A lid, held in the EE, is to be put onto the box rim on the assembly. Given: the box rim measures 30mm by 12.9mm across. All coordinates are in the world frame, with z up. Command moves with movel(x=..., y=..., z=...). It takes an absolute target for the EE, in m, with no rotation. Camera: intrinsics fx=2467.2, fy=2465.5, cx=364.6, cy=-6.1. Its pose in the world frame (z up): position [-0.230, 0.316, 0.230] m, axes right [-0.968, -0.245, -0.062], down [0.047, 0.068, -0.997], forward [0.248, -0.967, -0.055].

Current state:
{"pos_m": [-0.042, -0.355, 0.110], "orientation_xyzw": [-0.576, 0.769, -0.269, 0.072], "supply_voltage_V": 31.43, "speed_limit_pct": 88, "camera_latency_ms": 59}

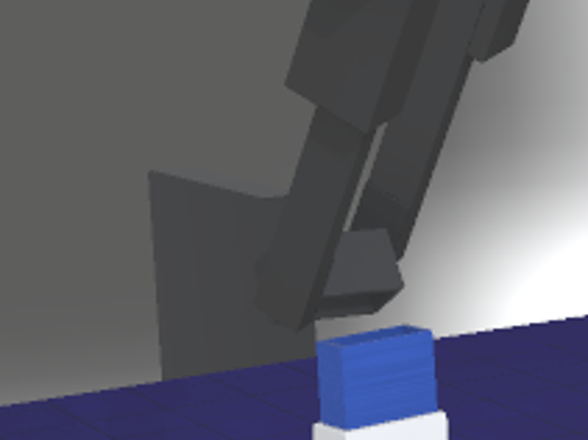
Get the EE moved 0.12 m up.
movel(x=-0.042, y=-0.355, z=0.230)
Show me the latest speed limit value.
88%
